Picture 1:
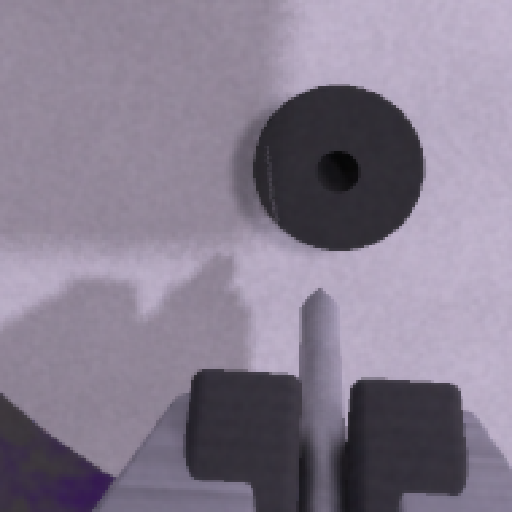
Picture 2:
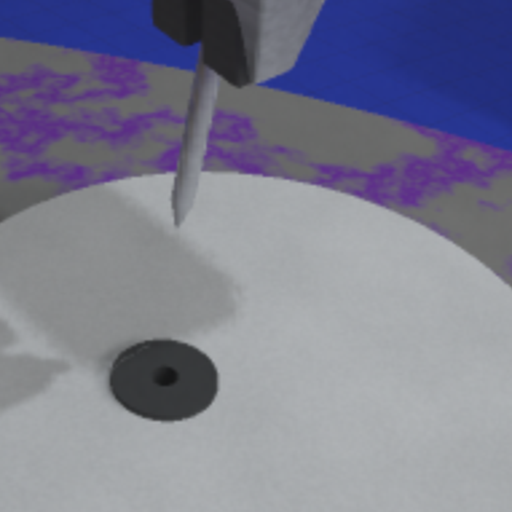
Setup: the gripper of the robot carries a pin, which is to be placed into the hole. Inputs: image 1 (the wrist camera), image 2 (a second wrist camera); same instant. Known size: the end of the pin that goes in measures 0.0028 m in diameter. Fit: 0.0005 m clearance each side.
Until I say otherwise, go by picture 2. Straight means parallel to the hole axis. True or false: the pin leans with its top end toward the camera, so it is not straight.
True

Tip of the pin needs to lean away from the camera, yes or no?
No
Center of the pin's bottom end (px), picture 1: (319, 290)
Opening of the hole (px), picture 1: (338, 171)
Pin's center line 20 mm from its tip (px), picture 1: (321, 407)
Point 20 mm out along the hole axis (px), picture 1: (320, 259)
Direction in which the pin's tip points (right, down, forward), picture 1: [0.05, -0.41, 0.91]
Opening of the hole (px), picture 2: (164, 376)
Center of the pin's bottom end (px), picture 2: (177, 228)
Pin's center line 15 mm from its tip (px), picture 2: (198, 122)
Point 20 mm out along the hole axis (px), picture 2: (173, 262)
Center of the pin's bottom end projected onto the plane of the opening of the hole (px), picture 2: (165, 378)
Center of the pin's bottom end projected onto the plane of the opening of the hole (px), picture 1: (341, 174)

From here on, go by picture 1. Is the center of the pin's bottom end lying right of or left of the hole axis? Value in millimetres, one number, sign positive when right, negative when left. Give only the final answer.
0.4
